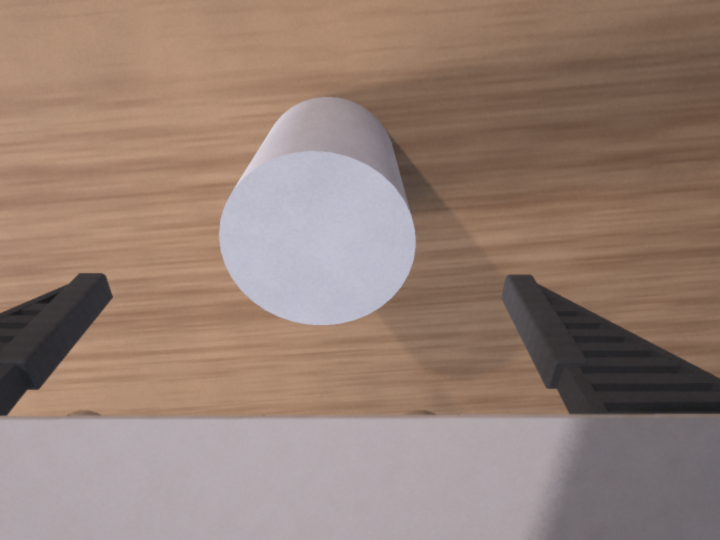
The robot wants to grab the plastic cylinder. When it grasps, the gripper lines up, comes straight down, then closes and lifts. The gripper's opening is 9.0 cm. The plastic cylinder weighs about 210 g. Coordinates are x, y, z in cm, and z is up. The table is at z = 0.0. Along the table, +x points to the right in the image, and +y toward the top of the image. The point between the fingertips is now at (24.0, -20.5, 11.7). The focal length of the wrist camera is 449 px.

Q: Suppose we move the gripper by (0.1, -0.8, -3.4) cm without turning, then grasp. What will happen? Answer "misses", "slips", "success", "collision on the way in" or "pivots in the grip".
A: misses
